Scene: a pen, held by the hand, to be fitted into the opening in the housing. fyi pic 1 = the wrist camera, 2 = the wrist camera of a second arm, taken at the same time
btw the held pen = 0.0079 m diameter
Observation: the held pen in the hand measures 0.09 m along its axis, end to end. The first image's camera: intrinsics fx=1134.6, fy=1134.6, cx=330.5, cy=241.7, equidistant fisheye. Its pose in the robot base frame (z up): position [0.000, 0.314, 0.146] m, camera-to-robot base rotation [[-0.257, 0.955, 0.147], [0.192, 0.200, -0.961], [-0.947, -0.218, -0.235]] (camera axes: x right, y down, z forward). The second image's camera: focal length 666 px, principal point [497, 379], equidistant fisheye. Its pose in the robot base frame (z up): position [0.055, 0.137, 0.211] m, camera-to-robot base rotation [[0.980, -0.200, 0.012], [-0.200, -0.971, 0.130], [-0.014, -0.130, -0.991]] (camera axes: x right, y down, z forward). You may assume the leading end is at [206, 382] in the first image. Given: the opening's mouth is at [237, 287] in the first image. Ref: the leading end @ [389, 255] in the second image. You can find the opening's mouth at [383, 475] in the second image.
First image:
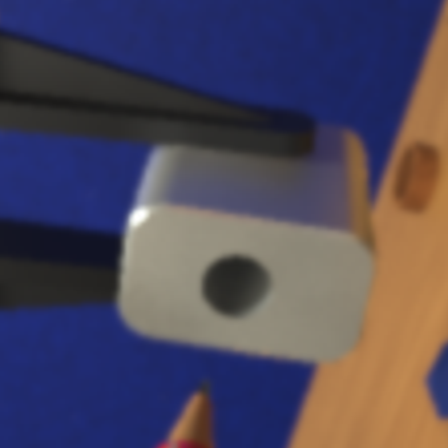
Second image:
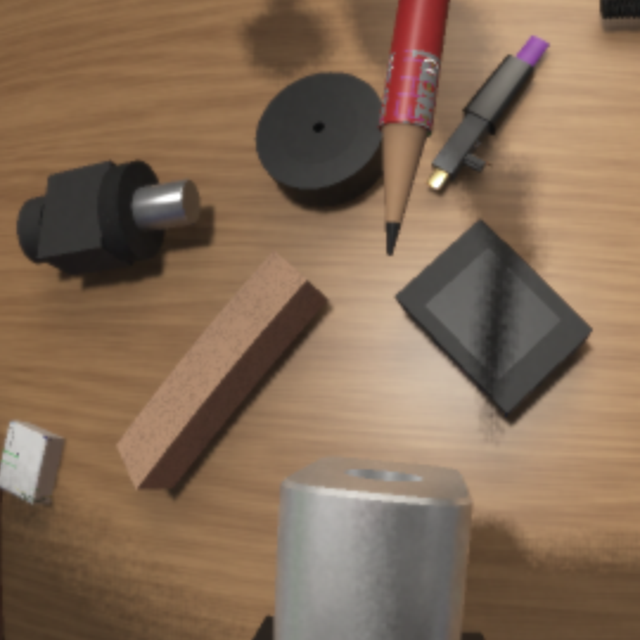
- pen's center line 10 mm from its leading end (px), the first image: [196, 424]
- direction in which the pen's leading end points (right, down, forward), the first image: [0.04, -0.43, 0.90]
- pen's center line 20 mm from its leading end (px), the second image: [406, 122]
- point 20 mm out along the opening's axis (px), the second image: [396, 336]
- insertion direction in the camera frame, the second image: [-0.09, 0.99, -0.04]
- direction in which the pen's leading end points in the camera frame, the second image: [-0.09, 1.00, 0.02]
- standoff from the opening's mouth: 31.1 mm
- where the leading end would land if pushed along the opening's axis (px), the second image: [367, 476]
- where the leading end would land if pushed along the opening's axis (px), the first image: [221, 273]

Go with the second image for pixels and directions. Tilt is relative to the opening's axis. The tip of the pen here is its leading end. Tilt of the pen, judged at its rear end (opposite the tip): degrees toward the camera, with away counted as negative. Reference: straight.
3°

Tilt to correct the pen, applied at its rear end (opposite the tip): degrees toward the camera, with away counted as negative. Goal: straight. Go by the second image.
-3°

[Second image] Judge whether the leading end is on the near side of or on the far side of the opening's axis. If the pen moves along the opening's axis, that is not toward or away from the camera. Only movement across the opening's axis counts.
near side

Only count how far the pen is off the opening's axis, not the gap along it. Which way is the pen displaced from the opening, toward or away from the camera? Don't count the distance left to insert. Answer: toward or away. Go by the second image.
toward

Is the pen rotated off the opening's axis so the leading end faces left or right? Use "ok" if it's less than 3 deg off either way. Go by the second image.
ok

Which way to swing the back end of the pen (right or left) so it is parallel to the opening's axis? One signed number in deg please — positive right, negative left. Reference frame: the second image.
+1
